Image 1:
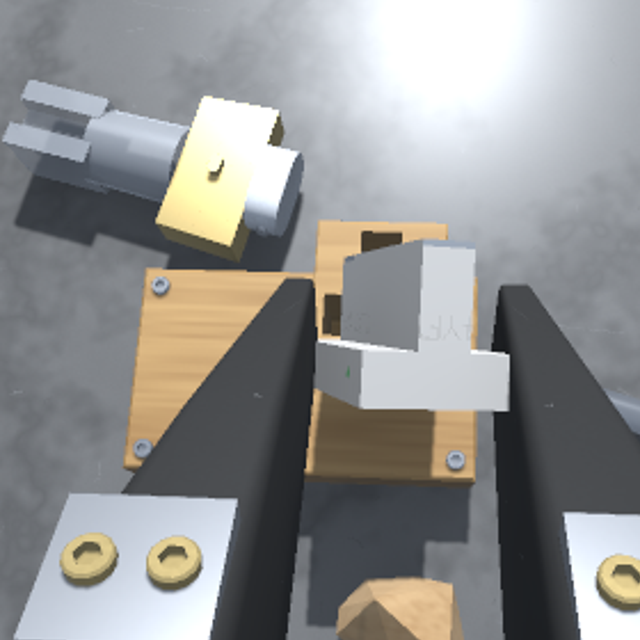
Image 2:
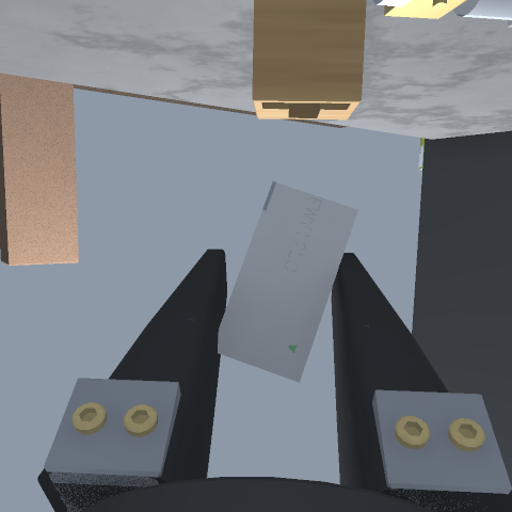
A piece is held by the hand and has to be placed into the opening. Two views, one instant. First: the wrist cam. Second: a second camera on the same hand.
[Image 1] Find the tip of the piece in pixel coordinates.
x=360, y=320
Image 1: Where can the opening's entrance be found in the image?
x=380, y=283
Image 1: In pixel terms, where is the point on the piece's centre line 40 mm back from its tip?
x=432, y=324
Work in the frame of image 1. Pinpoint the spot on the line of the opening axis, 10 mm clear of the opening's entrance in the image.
x=379, y=267
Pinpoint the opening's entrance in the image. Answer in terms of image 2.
x=304, y=111
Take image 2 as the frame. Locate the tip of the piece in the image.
x=311, y=208
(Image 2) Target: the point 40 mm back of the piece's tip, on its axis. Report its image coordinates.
x=262, y=346
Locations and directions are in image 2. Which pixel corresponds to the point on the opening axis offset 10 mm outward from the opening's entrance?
x=303, y=145
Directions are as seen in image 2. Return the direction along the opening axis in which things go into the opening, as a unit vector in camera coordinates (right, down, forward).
[0.02, -0.99, -0.15]
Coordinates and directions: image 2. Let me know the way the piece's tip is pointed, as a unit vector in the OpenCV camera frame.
[0.34, -0.93, 0.13]
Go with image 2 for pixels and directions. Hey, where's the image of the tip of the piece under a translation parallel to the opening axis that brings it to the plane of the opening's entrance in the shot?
x=315, y=99
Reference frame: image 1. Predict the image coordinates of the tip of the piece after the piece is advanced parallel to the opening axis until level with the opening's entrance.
x=366, y=358
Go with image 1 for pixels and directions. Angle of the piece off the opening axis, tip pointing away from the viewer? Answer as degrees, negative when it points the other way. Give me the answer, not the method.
19.3
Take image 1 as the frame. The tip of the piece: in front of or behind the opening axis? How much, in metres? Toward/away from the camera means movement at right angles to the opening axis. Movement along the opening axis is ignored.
In front, 0.0168 m
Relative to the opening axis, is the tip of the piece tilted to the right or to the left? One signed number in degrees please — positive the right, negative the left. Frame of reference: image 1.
-15.3
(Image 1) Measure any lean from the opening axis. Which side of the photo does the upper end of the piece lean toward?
The right.
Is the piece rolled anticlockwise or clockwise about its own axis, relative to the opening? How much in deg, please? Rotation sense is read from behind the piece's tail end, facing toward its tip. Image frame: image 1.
Anticlockwise, 1.7°
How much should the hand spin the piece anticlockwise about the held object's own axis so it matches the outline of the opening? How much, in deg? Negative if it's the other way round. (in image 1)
-1.7
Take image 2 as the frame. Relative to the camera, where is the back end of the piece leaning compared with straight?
Toward the camera
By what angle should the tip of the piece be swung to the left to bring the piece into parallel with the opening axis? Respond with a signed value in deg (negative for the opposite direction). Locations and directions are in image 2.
17.0
